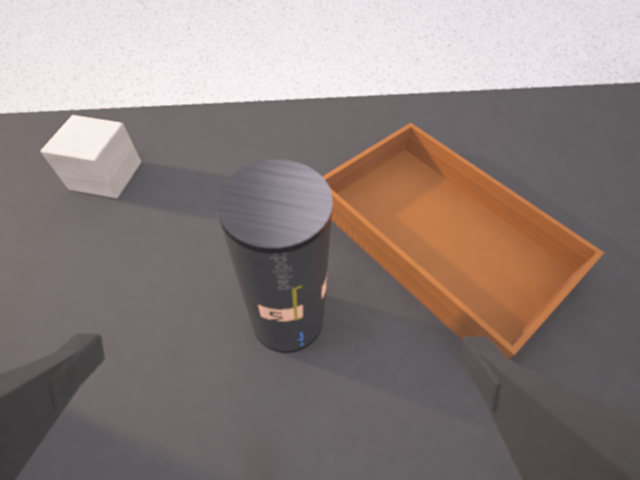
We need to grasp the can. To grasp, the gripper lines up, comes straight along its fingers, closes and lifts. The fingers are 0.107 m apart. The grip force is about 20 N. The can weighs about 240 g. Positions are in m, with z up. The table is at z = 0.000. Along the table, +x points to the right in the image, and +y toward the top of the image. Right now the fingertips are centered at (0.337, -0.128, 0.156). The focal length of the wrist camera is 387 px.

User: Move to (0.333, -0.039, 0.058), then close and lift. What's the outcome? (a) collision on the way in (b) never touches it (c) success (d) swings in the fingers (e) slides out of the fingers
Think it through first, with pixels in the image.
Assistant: Open fingertips: (208, 264) and (376, 265)
Their height above the table: 0.058 m
Way in: clear.
The fingers overlap it by 0.052 m from their tips.
Width at the pads: 0.053 m
Once gripped, the pads press on it head-on.
Weight: about 240 g
Center of mass: (282, 272)
The pads can hold that.
Answer: c
